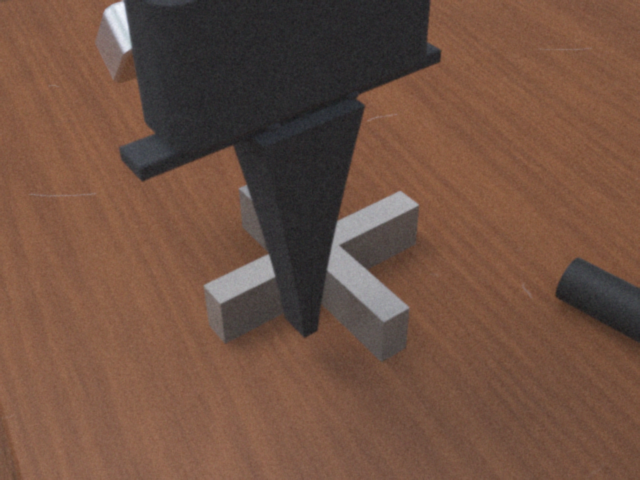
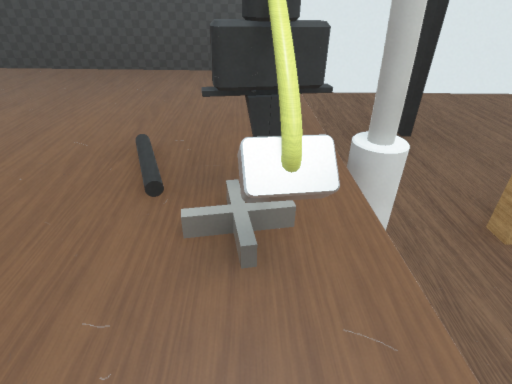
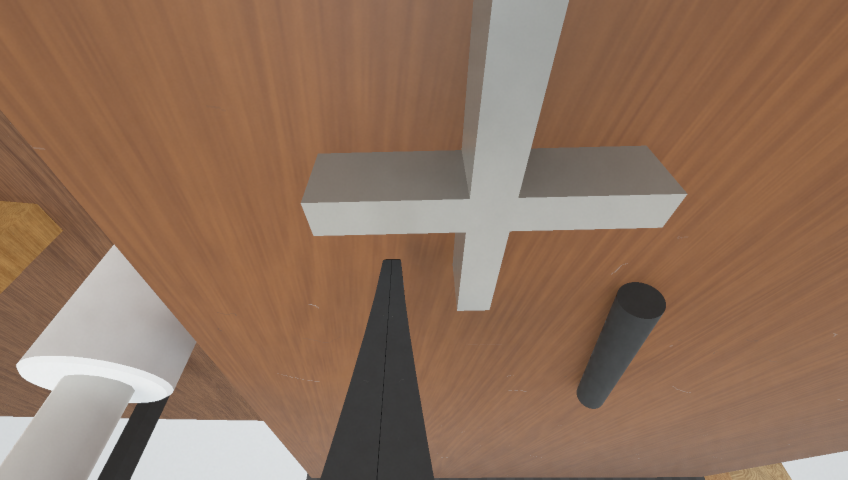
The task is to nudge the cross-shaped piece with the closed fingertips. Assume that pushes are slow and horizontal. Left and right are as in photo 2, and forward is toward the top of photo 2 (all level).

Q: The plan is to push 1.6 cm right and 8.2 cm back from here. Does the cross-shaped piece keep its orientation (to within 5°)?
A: No.
